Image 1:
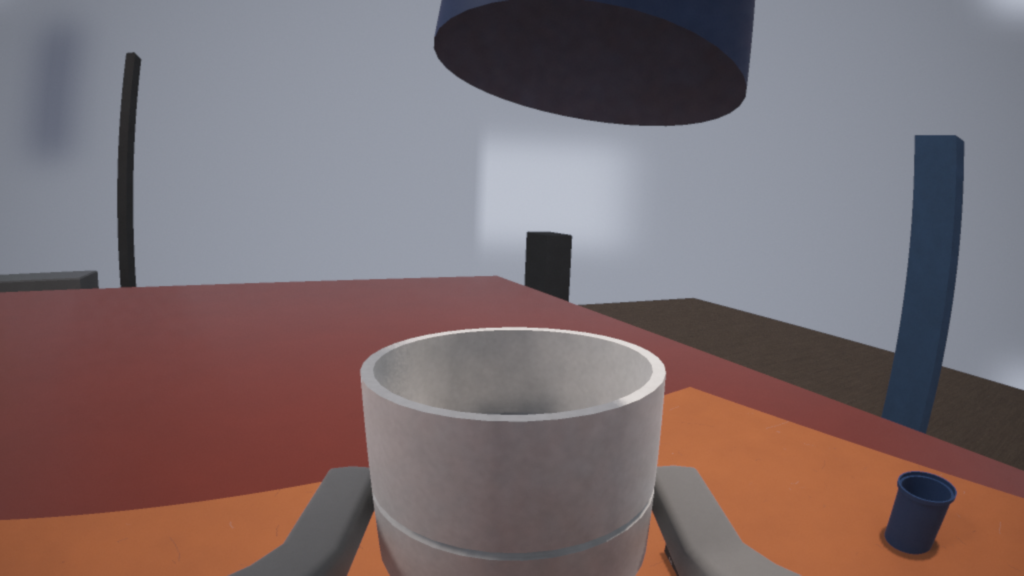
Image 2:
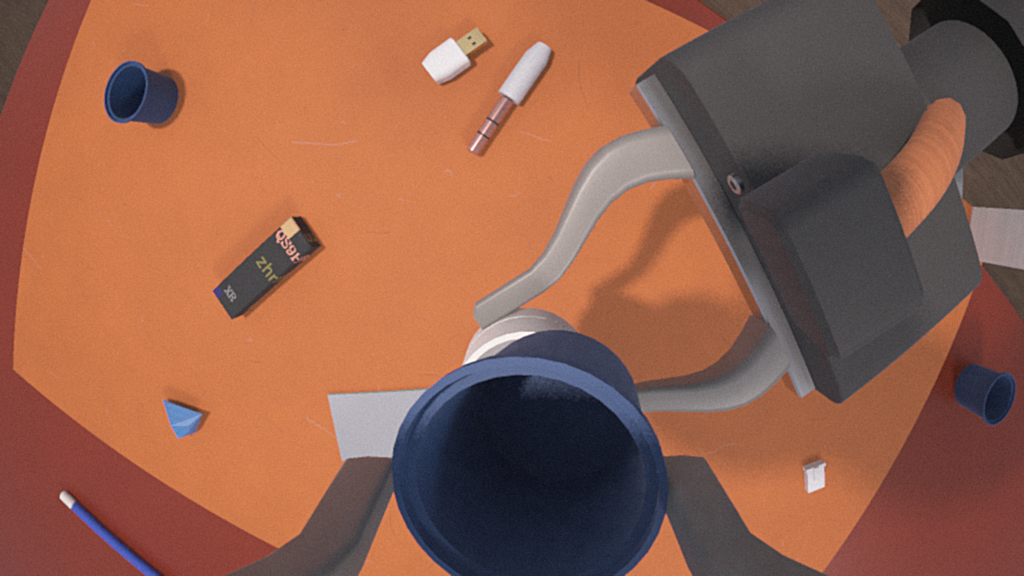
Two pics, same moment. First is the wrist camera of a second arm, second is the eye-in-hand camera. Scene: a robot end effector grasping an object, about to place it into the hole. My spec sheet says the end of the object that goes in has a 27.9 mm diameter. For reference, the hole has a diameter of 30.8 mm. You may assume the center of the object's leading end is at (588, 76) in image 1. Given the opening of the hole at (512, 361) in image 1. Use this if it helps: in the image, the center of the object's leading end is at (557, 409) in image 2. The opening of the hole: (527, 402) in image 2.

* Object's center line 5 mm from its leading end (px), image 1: (596, 27)
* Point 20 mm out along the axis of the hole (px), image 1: (512, 178)
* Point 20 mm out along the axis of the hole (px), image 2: (528, 442)
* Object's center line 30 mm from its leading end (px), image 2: (525, 490)
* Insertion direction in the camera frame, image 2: [0.02, -0.19, 0.98]
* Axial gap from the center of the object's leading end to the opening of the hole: 28.8 mm
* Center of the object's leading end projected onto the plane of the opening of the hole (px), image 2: (549, 356)
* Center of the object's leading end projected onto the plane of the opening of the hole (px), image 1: (585, 392)
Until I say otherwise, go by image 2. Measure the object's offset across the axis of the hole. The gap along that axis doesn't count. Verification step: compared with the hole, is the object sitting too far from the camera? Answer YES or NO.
NO
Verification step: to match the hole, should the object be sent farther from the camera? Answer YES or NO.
YES
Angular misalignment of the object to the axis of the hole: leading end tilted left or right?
Right
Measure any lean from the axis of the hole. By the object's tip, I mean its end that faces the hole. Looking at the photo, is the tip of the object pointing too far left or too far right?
It's pointing too far right.
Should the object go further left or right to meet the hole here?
left
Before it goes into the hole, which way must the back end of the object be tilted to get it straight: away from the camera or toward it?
The back end must be tilted 6.0° away from the camera.
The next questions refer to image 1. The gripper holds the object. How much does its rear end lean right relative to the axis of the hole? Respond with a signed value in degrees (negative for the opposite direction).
+9.5
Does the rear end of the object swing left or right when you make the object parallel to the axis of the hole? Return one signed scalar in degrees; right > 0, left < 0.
-9.5
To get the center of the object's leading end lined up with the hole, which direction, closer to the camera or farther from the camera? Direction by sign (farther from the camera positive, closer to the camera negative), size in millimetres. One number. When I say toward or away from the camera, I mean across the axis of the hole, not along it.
+9.5
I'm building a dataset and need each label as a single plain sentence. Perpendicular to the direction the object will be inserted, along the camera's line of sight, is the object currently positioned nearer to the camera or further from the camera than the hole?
It is positioned nearer to the camera.
